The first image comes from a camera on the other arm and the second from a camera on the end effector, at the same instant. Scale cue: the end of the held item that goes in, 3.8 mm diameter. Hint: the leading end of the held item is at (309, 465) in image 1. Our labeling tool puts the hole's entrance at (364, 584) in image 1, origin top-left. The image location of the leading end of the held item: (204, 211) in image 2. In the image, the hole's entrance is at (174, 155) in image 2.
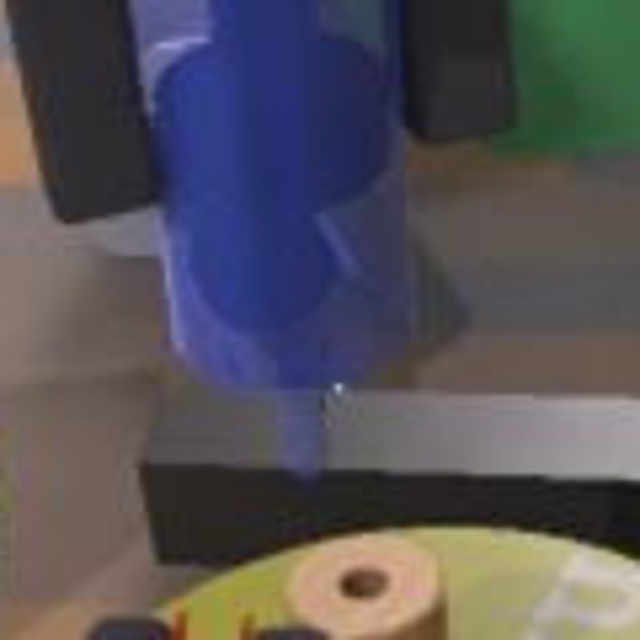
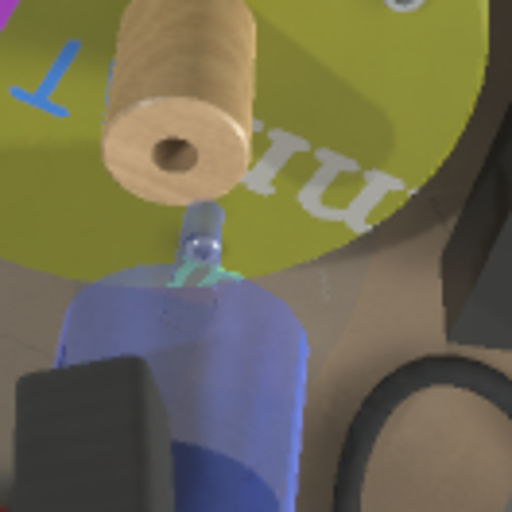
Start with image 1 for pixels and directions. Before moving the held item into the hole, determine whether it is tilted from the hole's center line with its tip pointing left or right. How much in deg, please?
Left, 1 degree

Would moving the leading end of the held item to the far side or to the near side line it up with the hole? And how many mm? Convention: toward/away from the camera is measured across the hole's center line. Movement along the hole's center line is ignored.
Near side, 3.4 mm

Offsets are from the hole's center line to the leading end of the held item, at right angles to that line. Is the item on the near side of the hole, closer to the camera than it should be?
No

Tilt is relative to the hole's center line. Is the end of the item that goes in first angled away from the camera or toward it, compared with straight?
away

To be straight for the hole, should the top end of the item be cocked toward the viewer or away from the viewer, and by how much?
Away from the viewer, 3°
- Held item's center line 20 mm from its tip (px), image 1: (288, 261)
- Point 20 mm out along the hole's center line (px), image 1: (342, 387)
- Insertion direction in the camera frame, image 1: [0.08, 0.79, 0.61]
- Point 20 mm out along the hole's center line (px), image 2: (155, 324)
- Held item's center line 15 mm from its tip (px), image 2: (183, 351)
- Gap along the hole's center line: 10.3 mm
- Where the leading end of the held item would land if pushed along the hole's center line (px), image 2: (211, 128)
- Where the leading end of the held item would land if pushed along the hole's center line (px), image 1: (321, 563)

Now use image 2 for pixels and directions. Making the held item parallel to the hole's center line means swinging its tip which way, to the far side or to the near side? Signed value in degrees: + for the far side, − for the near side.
1
